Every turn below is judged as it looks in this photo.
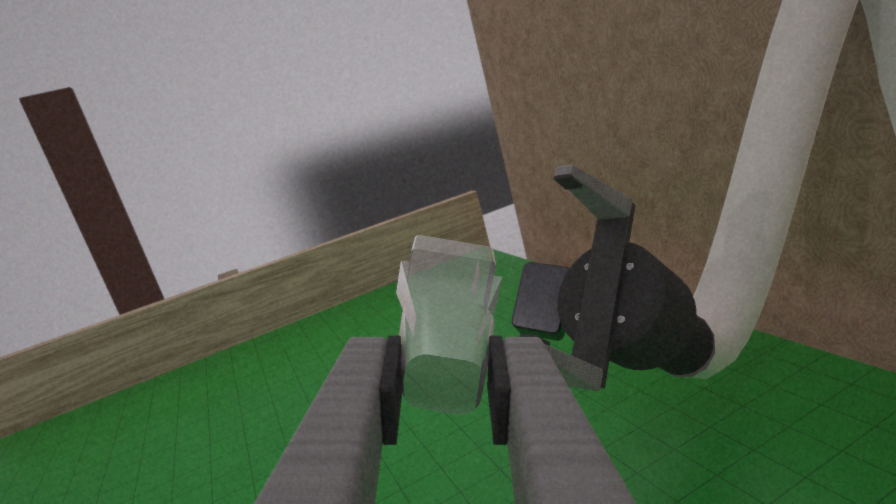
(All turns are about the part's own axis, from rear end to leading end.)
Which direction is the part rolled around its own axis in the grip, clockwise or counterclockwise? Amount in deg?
clockwise, 9°
